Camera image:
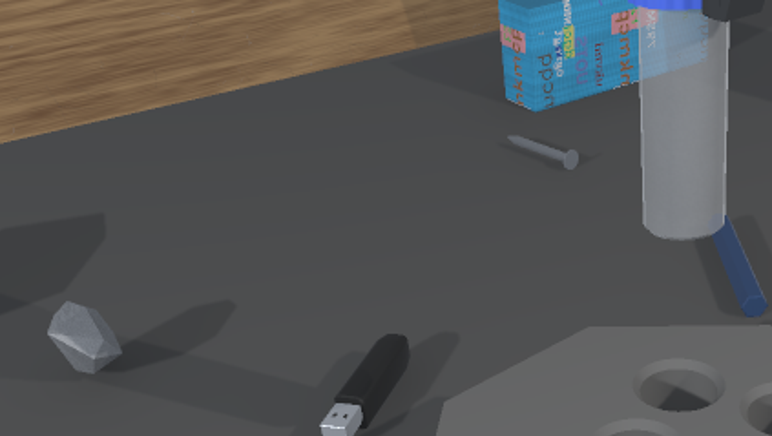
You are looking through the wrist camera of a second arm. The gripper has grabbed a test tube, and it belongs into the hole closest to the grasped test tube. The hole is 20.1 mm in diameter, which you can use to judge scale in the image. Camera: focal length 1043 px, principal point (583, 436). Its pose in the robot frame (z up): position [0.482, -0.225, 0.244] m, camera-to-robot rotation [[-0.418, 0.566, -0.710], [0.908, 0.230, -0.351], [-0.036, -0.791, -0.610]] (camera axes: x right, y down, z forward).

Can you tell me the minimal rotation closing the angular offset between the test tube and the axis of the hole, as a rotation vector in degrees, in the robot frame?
[-2, 2, 0]

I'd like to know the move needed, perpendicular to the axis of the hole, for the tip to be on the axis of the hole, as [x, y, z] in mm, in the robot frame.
[-0.3, -0.4, 0.0]

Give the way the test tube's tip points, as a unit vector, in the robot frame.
[0.03, 0.04, -1.00]

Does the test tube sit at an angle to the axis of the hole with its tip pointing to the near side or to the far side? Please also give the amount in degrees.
Near side, 2°

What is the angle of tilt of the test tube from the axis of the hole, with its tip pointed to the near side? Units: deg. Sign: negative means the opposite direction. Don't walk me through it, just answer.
2
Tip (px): (684, 224)
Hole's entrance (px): (678, 384)
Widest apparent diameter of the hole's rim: 78 px
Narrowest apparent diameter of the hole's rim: 44 px
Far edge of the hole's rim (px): (679, 362)
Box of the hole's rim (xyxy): [639, 362, 717, 407]
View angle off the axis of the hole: 55°
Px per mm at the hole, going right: 3.9
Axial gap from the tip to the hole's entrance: 45.3 mm
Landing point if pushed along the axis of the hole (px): (679, 385)
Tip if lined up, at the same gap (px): (682, 224)
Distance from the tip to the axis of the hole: 0.5 mm
